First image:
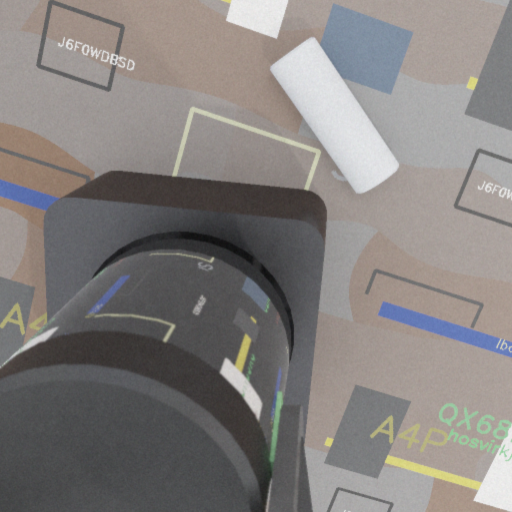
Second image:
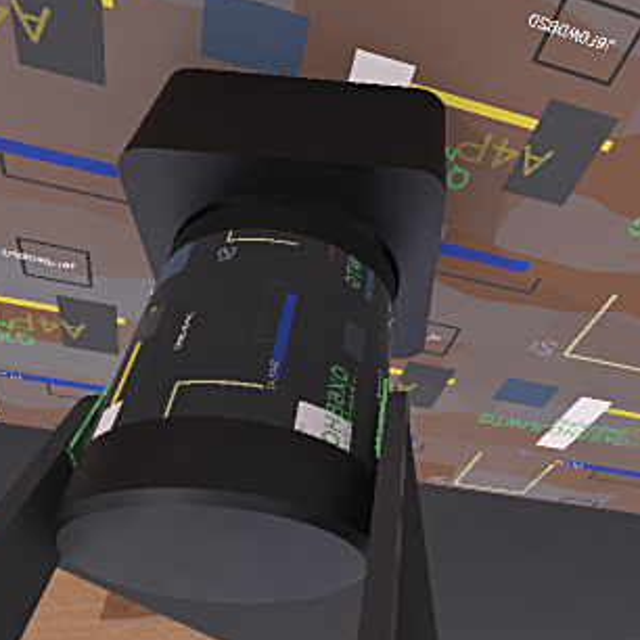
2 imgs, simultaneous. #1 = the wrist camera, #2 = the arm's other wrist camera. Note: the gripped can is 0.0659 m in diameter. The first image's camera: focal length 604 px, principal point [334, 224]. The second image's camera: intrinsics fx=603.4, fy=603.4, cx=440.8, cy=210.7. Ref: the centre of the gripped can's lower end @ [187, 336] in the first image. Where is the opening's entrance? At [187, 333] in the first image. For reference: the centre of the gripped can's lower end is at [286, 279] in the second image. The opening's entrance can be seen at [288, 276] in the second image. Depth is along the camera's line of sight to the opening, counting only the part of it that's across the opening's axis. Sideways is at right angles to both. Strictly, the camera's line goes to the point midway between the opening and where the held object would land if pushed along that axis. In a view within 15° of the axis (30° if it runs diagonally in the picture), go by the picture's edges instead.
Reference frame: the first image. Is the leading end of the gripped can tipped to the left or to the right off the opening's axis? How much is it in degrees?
0°

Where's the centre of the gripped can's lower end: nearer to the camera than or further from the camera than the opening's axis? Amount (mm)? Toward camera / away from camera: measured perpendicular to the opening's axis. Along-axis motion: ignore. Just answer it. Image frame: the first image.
0.2 mm further
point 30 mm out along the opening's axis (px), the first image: [160, 384]
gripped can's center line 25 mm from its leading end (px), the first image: [165, 378]
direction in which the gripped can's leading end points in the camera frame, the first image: [0.01, -0.29, 0.96]
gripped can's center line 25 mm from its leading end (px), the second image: [269, 350]
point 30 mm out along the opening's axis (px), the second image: [267, 362]
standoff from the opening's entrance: 1.3 mm
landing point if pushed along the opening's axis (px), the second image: [287, 275]
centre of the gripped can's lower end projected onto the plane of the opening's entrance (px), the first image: [188, 334]
